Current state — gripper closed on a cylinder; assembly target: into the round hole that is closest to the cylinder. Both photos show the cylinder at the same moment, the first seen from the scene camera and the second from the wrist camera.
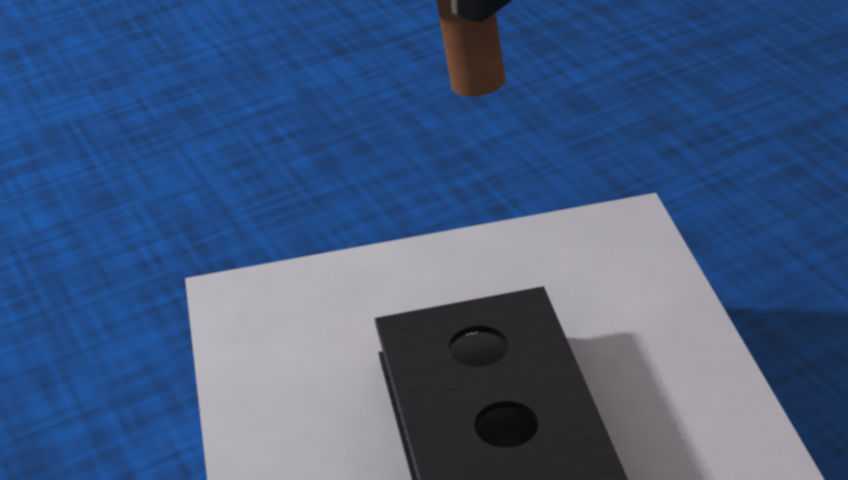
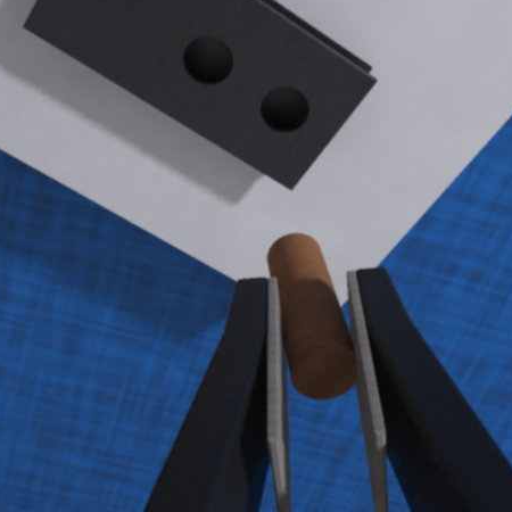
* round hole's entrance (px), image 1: (478, 345)
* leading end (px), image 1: (478, 82)
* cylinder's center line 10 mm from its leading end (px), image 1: (472, 45)
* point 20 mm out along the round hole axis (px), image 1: (475, 290)
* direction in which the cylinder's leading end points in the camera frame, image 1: [0.16, 0.81, 0.56]
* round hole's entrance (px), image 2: (284, 109)
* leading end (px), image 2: (294, 257)
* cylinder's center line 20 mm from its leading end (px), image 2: (307, 307)
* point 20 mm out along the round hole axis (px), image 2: (286, 133)
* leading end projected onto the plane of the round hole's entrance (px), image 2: (287, 126)
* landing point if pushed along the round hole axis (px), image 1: (490, 333)
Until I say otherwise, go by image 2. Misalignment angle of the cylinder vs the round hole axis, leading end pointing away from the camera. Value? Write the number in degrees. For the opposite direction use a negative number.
1.0
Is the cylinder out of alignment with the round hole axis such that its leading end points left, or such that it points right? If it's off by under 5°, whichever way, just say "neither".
left
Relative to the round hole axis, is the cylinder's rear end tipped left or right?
right
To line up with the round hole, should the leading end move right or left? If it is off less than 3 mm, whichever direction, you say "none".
none
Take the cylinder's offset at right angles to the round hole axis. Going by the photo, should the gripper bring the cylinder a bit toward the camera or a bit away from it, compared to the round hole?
A bit toward the camera, 6 mm.
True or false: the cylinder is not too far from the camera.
False
